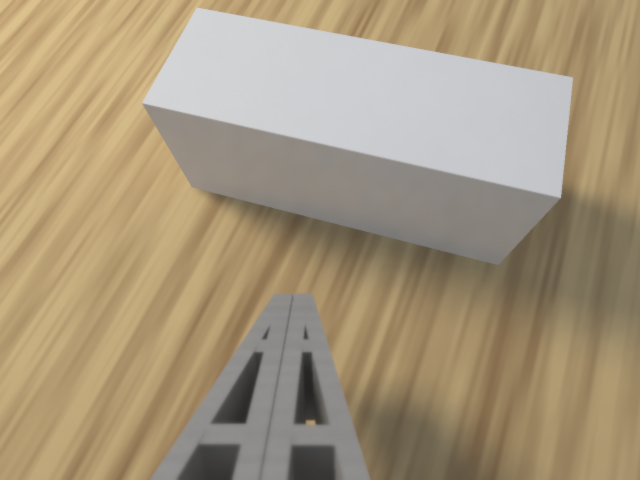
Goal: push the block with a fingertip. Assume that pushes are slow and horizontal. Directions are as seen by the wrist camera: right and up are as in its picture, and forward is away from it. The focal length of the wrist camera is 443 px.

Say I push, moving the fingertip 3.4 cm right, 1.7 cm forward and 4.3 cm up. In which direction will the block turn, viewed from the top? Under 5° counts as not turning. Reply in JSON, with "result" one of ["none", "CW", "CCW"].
{"result": "CCW"}
